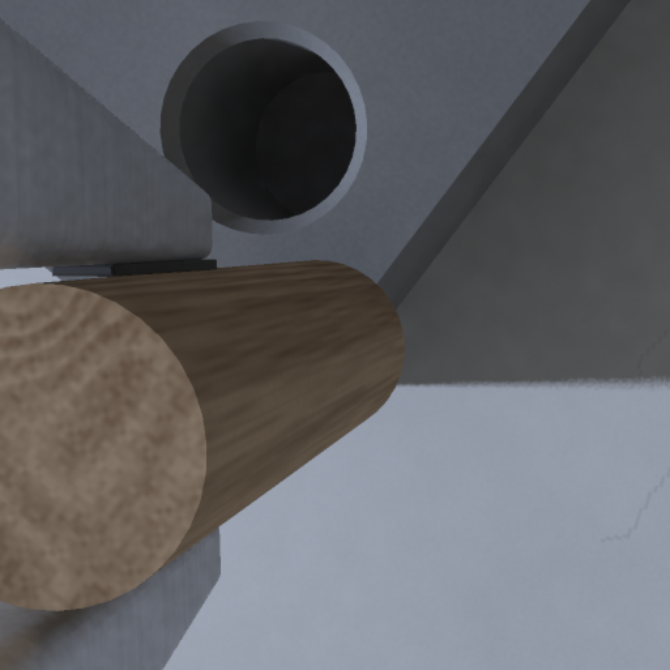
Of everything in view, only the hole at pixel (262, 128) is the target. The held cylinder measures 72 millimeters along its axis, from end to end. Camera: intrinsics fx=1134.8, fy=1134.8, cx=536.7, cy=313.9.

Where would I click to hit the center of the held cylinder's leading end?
(318, 347)

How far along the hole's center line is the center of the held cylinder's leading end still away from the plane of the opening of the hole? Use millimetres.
9.1 mm

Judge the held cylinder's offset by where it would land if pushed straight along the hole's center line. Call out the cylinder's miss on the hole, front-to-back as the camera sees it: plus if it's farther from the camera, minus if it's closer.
-9.9 mm

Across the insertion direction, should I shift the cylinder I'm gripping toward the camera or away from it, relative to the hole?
I should shift it away from the camera.

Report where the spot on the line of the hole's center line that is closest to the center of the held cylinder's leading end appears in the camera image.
(241, 122)

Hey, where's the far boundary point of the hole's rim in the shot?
(174, 129)

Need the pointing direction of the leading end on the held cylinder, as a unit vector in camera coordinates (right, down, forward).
[0.07, -0.07, 0.99]

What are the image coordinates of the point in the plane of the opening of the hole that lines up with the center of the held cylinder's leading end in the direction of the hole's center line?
(335, 340)

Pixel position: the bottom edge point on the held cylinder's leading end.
(319, 433)

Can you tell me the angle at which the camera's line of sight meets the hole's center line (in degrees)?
18

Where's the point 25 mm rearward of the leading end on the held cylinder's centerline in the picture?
(259, 369)

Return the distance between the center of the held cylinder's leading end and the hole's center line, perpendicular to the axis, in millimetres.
31.5
